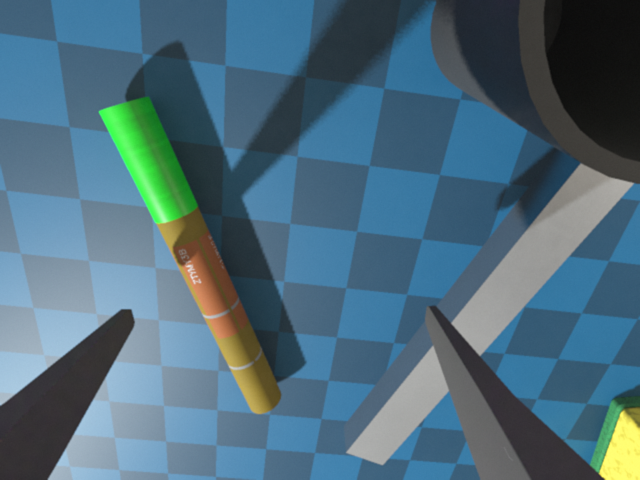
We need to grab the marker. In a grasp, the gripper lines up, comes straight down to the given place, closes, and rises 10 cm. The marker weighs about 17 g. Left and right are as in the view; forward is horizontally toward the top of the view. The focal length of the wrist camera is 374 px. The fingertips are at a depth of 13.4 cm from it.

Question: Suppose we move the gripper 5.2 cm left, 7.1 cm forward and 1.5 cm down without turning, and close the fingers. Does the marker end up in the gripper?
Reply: No

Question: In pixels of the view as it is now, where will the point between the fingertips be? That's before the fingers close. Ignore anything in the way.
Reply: [108, 102]

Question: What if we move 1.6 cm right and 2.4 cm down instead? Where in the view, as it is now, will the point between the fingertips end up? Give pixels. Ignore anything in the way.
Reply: [323, 279]

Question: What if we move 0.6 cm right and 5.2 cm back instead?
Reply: [300, 416]

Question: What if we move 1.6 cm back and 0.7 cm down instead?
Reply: [283, 335]

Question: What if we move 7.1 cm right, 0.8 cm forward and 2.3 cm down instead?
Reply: [458, 262]

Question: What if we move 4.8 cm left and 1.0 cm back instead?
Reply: [151, 337]

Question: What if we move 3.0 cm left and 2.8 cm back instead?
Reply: [206, 374]
